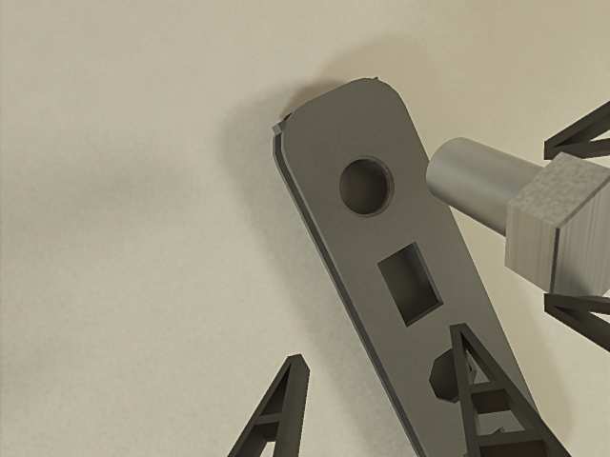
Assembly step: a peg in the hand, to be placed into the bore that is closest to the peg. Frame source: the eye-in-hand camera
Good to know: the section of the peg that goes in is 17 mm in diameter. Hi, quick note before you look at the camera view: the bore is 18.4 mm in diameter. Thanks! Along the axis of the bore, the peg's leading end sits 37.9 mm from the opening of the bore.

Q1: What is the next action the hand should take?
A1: Swing the peg's tail end 23° up in the image and 3° towards the camera, pivoting on its leading end. Shift the peg 1.8 mm down in the image and 6.4 mm towards the camera. Then guide it straight in.
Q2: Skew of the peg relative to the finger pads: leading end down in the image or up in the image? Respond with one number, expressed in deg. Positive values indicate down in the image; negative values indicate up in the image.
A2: -23
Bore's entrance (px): [366, 186]
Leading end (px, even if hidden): [449, 167]
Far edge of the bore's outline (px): [391, 182]
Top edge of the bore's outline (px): [362, 158]
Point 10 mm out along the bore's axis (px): [380, 184]
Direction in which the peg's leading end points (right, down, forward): [-0.38, -0.39, 0.84]
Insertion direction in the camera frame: [-0.30, -0.01, 0.95]
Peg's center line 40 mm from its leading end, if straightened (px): [573, 147]
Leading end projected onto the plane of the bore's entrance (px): [383, 178]
